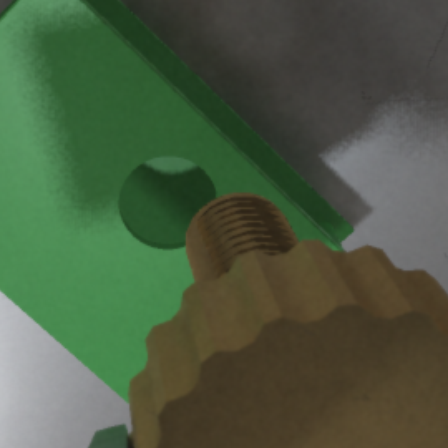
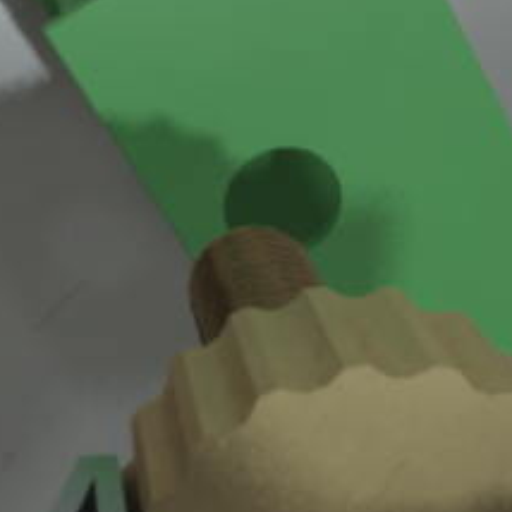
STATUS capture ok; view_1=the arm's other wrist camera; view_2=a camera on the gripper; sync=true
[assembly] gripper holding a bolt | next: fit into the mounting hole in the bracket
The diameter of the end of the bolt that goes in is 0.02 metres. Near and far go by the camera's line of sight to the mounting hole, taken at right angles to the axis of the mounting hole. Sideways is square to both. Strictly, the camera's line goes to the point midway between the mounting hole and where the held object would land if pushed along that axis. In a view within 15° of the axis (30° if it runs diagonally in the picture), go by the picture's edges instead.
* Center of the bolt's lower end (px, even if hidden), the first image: [237, 239]
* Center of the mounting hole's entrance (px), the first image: [168, 203]
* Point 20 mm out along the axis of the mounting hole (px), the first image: [170, 237]
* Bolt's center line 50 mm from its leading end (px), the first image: [293, 375]
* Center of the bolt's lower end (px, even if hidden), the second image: [250, 283]
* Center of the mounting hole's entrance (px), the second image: [282, 203]
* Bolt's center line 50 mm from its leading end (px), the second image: [317, 447]
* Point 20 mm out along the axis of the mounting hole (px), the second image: [313, 248]
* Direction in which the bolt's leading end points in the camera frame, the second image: [-0.02, -0.33, 0.94]
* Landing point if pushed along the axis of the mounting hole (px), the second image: [211, 210]
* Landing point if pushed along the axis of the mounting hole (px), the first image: [225, 187]
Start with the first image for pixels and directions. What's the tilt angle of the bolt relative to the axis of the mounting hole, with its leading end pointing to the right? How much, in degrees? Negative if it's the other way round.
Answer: -4
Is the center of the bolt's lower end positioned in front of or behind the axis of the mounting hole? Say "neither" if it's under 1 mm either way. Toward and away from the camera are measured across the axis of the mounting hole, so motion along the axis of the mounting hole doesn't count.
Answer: In front
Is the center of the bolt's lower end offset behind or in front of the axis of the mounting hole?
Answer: In front
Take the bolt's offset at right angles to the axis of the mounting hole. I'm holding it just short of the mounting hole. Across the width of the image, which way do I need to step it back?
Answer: To the left.
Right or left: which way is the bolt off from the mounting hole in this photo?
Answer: It's off to the right.
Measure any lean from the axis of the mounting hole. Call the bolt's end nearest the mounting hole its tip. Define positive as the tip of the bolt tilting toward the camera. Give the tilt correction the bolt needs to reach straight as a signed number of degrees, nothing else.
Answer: -2
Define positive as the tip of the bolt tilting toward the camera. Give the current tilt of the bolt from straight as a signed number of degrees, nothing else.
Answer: 2
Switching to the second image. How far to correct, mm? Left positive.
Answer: -11.2 mm
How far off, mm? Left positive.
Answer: 11.2 mm
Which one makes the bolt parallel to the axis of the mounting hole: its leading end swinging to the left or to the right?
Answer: Left
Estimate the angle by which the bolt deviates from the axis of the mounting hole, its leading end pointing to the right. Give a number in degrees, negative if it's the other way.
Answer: 2
